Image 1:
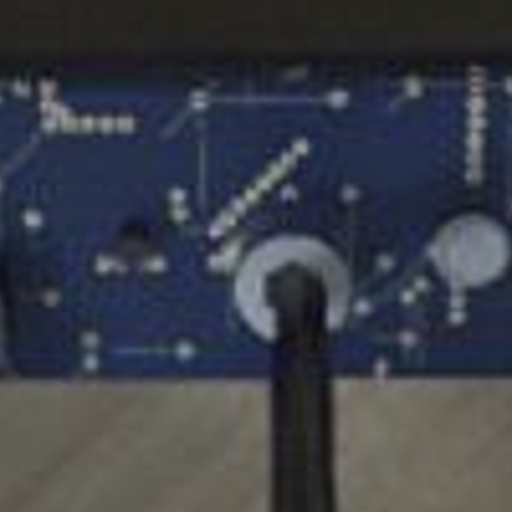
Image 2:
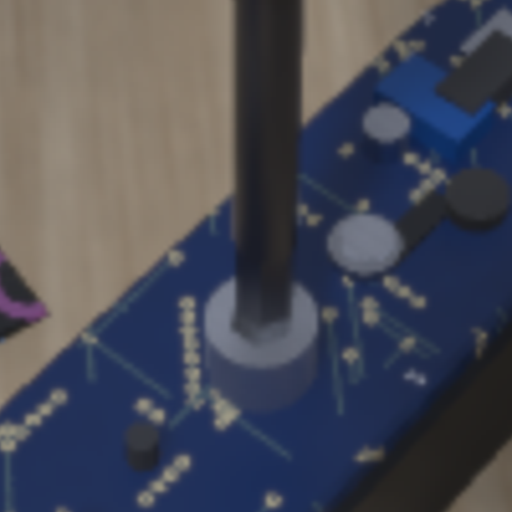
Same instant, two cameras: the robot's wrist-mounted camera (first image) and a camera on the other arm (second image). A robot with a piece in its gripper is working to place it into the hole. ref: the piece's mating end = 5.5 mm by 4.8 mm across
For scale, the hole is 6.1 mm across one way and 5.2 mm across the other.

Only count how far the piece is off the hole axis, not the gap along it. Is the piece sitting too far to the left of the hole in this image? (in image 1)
No
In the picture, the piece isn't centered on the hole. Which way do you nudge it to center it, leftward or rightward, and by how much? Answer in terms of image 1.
Leftward, 1 mm
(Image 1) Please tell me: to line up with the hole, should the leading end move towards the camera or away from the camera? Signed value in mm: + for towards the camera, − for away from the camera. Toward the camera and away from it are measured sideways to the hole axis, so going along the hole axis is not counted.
0
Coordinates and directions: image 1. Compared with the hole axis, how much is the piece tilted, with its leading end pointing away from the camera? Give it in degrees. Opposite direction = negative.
0
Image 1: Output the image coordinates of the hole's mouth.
(293, 290)
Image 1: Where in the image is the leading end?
(301, 298)
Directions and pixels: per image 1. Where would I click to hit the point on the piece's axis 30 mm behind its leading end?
(302, 480)
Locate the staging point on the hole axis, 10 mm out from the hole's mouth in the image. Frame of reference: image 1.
(293, 346)
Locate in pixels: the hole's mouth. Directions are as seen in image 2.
(261, 319)
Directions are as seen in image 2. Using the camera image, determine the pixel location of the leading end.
(265, 304)
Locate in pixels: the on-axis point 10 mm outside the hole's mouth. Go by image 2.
(261, 255)
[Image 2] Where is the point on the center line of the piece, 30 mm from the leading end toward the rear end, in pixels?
(267, 90)
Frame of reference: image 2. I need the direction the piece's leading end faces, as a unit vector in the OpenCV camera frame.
[-0.03, 0.58, 0.81]
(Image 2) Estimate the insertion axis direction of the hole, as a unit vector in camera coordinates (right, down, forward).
[-0.03, 0.58, 0.81]
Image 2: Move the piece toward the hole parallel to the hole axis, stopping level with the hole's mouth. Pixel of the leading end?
(265, 313)
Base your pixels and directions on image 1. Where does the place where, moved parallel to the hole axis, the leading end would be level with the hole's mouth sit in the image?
(301, 289)
